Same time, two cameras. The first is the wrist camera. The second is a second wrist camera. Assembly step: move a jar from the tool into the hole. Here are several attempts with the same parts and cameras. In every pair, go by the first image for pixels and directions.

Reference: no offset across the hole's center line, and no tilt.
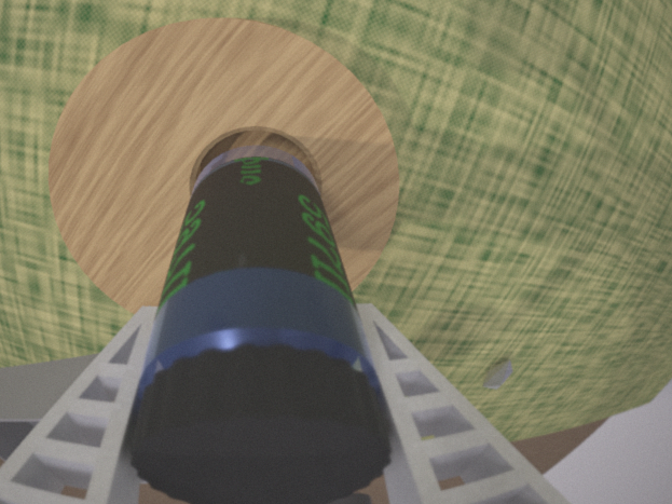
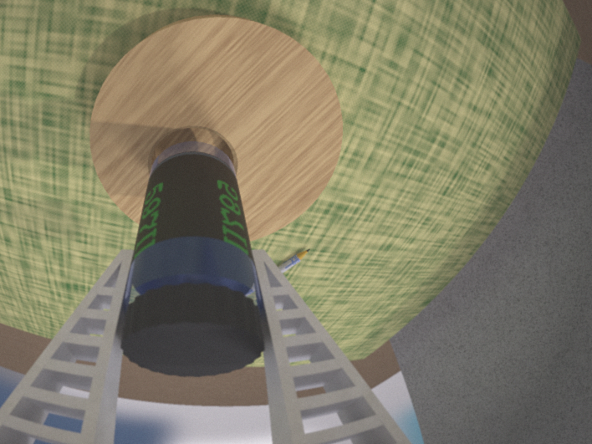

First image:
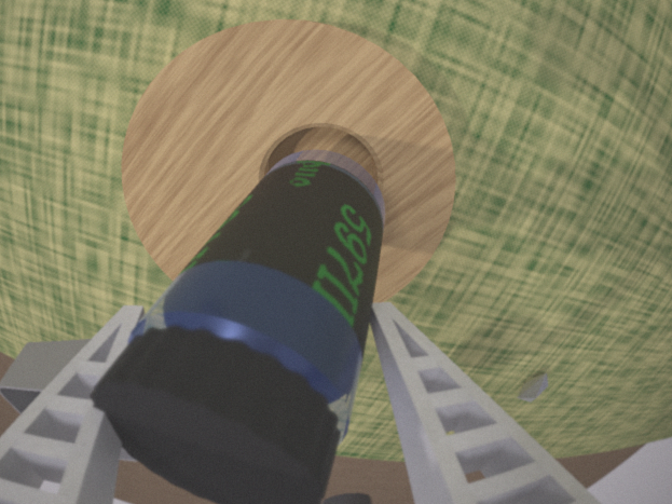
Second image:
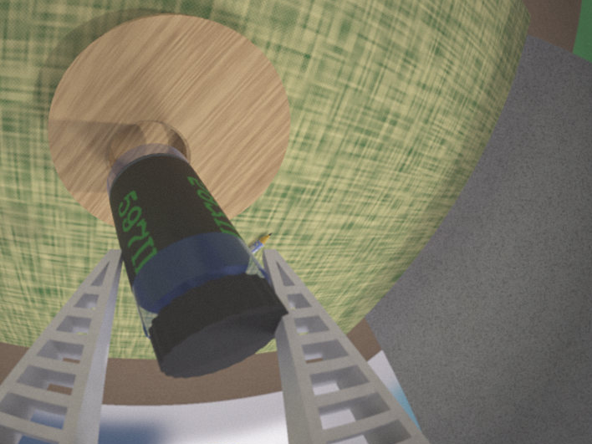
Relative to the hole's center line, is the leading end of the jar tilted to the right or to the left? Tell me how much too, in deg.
12.2° right
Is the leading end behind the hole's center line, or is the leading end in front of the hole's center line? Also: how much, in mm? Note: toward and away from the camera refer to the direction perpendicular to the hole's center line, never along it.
0.1 mm in front
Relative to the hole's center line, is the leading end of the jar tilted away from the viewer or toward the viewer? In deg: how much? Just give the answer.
1.4° away
